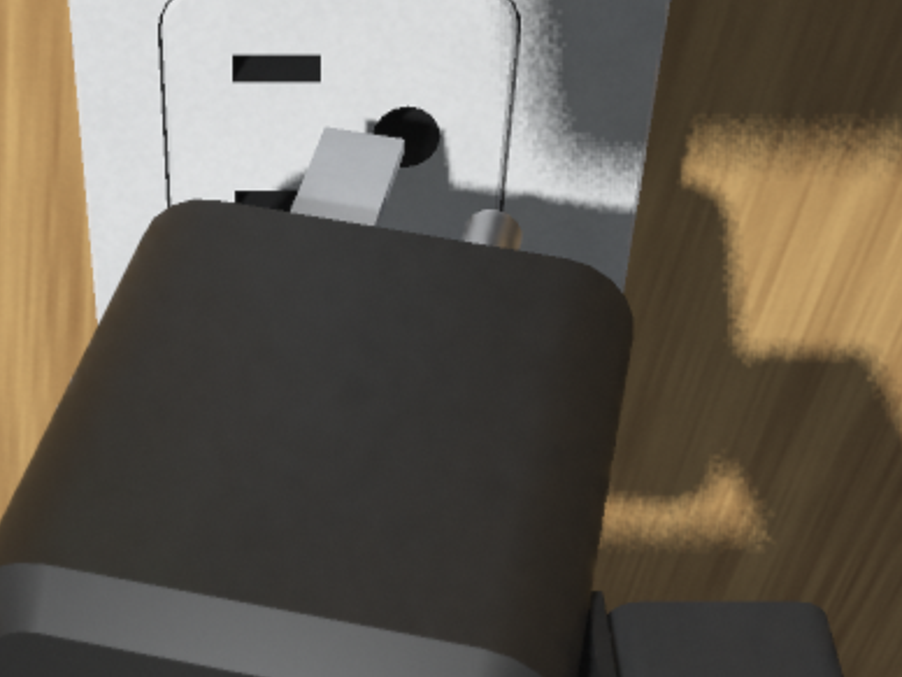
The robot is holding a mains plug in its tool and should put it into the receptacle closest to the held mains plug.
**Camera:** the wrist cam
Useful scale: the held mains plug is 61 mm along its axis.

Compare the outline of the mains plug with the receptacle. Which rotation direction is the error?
Clockwise
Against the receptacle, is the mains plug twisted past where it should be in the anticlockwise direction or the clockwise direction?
clockwise
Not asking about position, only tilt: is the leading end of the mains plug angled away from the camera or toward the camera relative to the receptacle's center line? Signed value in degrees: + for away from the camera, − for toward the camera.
+2
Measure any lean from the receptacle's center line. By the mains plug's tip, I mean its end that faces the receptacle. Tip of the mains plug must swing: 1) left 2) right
1
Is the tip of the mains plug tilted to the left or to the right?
The tip is tilted to the right.
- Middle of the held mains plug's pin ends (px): (420, 220)
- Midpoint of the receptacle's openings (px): (337, 137)
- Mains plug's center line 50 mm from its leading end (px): (283, 650)
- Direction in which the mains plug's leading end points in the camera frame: [0.22, -0.71, 0.67]
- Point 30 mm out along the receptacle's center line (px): (345, 353)
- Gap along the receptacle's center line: 0.0130 m
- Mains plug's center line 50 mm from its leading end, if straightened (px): (462, 675)
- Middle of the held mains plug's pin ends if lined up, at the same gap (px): (340, 224)
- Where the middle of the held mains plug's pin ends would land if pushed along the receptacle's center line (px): (413, 134)
